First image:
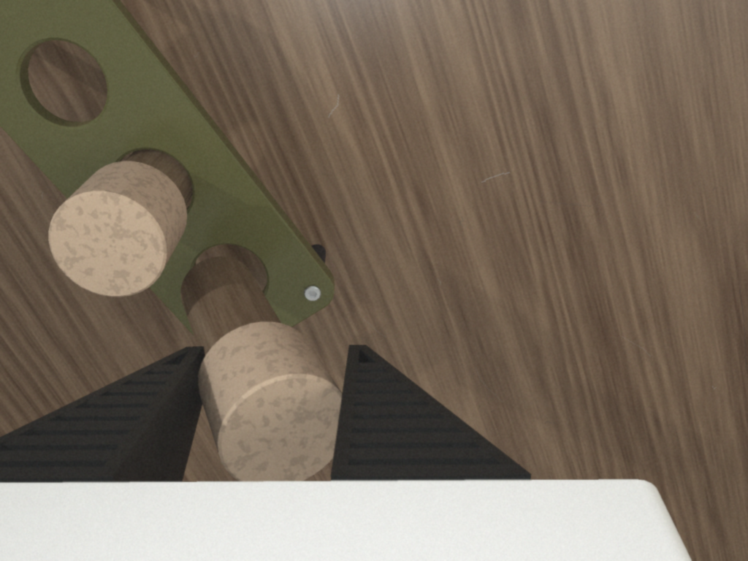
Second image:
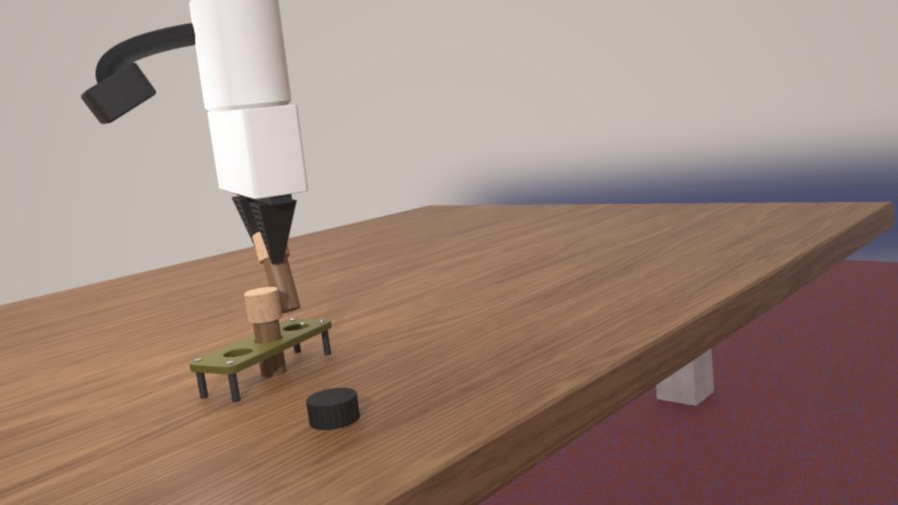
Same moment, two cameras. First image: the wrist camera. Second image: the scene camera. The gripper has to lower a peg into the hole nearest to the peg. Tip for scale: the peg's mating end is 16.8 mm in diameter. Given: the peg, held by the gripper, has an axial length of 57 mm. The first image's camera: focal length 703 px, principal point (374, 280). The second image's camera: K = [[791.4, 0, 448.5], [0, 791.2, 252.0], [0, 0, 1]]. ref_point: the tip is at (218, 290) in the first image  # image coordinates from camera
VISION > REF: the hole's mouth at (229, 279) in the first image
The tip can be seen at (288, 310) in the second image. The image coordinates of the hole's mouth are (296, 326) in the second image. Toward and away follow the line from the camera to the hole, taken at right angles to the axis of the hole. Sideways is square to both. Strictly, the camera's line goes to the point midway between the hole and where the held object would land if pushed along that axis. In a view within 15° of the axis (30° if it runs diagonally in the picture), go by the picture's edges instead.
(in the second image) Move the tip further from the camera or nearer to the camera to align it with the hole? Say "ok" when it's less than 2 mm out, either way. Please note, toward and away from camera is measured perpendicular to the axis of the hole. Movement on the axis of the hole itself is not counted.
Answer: ok
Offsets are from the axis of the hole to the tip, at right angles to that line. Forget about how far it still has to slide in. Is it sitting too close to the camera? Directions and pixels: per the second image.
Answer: Yes
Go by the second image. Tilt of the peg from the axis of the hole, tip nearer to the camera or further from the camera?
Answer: nearer
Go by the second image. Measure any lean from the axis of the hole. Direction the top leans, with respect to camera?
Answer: Away from the camera.
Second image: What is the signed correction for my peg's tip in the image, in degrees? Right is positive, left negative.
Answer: -6°
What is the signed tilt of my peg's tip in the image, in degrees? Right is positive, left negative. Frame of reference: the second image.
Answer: 6°
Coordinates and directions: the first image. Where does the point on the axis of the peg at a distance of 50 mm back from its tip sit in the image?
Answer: (276, 412)
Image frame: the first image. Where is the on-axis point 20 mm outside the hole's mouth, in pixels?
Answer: (215, 320)
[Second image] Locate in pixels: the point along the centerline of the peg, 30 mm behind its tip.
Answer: (277, 269)
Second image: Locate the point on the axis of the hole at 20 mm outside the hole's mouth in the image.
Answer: (291, 298)
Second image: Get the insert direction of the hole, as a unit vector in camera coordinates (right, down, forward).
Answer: [0.11, 0.98, 0.17]
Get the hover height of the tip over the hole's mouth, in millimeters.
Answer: 12 mm
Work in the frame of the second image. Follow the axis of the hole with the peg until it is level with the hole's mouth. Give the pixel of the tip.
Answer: (291, 327)
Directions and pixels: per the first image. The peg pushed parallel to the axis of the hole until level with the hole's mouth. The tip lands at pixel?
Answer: (227, 267)
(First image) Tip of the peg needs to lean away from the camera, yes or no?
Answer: No
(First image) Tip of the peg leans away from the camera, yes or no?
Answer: Yes
